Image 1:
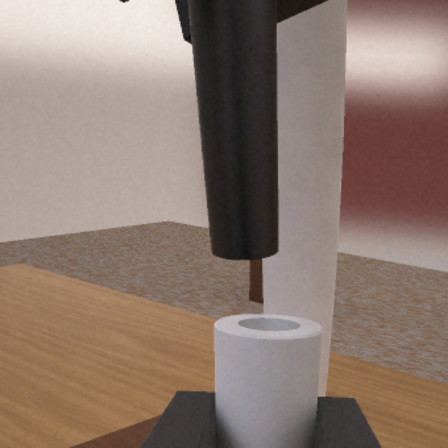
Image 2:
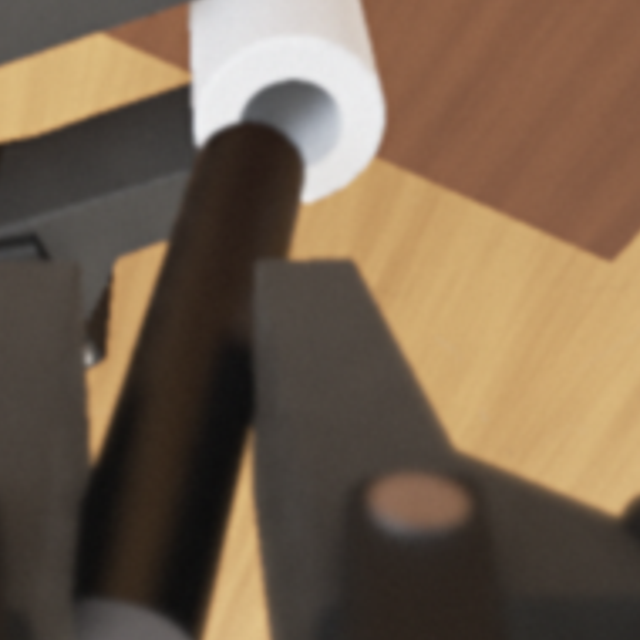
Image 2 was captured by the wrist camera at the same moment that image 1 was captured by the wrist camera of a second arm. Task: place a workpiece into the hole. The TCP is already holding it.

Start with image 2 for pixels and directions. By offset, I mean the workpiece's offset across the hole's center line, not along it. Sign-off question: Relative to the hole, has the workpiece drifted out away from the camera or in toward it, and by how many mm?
In toward the camera, 3 mm
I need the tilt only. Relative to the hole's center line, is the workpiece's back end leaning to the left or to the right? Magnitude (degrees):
left, 12.1 degrees
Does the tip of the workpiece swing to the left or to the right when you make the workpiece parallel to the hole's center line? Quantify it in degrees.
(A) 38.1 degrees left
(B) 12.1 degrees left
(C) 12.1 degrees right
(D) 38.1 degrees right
B
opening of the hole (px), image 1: [269, 324]
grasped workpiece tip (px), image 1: [245, 250]
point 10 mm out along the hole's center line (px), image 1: [271, 263]
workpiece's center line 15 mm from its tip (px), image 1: [239, 136]
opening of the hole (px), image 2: [289, 127]
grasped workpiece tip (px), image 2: [251, 170]
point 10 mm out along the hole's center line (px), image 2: [297, 182]
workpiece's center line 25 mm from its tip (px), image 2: [203, 344]
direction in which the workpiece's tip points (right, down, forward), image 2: [0.18, -0.73, 0.66]
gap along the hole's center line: 12 mm
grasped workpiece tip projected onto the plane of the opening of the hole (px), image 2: [244, 103]
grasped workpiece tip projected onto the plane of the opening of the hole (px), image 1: [244, 327]
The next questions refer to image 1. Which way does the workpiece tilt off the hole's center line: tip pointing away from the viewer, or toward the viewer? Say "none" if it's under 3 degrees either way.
away
